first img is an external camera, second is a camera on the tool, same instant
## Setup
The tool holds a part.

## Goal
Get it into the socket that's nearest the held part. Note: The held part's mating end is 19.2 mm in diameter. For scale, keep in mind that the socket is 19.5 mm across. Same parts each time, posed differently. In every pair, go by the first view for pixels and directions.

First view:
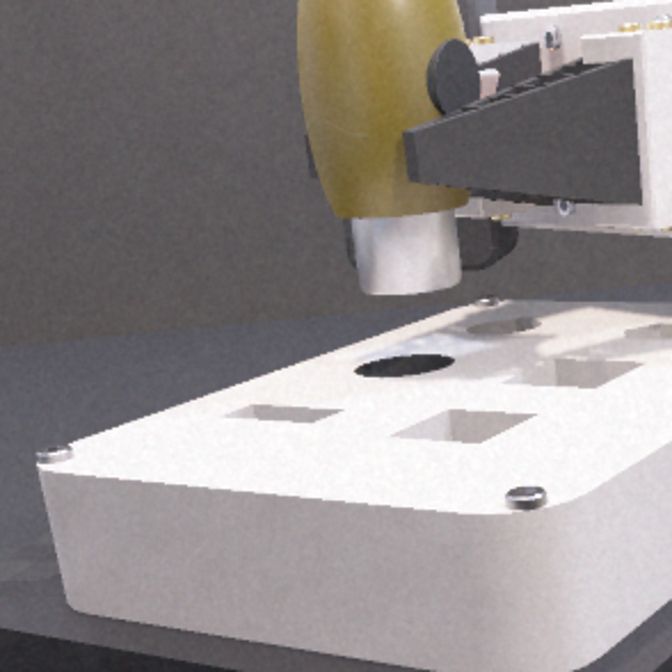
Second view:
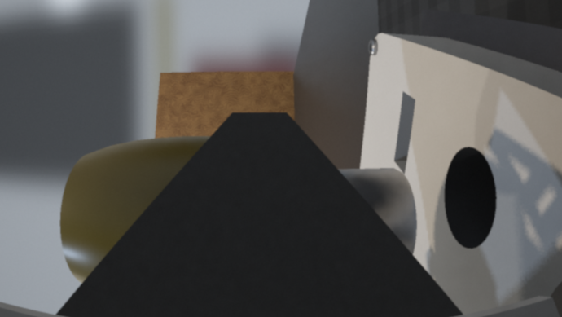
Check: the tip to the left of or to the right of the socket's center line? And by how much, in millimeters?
Right, 3.2 mm

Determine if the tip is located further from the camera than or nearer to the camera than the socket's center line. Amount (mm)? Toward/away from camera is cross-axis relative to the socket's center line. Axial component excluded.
Nearer, 0.7 mm

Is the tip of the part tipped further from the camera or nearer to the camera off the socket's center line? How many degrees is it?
Further, 0.3°

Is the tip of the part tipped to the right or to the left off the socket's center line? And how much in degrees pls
Left, 0.1°
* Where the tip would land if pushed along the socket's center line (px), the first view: [421, 364]

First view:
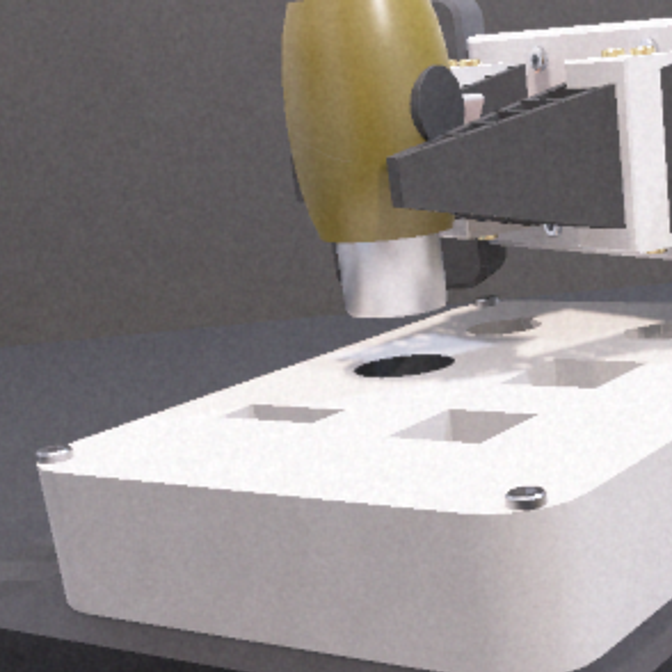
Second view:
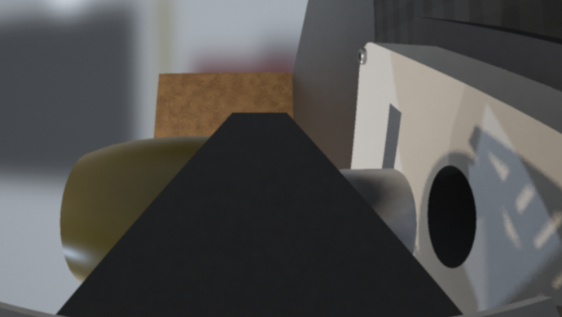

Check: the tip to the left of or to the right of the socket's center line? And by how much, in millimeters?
0.0 mm

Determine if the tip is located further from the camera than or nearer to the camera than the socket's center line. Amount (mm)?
0.0 mm

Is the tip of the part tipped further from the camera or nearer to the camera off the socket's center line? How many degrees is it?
0.0°

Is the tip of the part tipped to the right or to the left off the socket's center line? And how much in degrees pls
0.0°
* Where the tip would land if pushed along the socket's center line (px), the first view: [404, 365]
